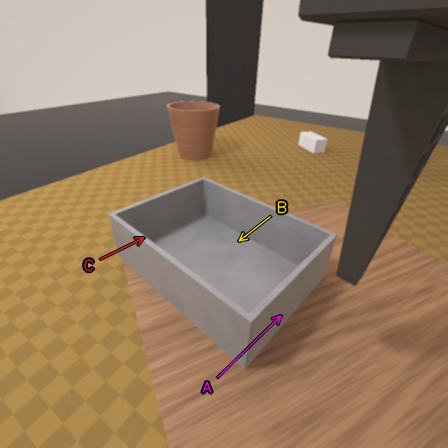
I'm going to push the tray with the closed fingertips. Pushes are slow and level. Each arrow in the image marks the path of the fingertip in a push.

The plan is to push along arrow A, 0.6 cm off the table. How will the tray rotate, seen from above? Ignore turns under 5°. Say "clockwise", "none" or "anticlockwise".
anticlockwise
